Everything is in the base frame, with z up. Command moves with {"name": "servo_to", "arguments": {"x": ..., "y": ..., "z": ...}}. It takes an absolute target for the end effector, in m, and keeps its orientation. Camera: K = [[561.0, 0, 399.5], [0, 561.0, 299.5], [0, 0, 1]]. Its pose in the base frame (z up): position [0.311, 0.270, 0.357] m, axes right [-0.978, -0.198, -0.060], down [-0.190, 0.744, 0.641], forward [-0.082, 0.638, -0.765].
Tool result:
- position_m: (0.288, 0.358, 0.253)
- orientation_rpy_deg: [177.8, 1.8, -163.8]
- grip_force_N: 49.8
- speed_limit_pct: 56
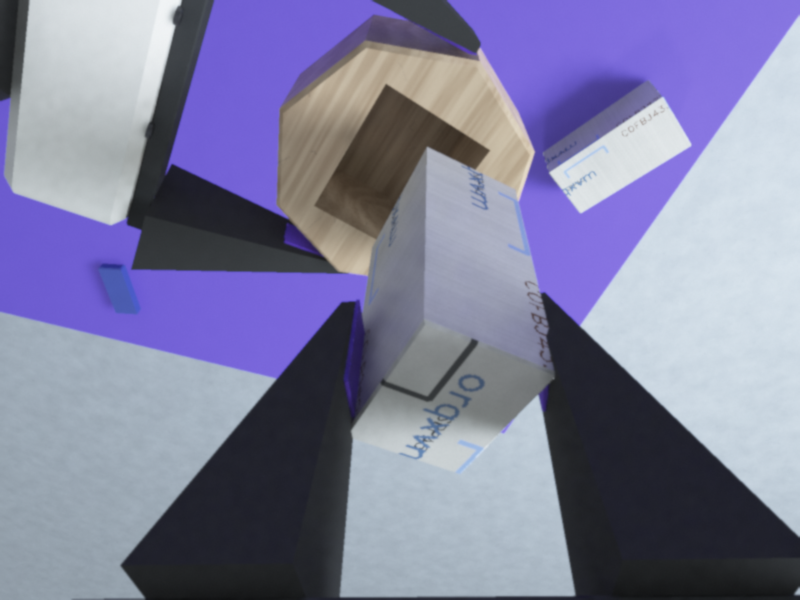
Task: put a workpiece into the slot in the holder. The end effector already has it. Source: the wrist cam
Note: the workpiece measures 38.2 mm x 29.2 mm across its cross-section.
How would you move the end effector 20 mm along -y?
{"name": "servo_to", "arguments": {"x": 0.288, "y": 0.338, "z": 0.253}}
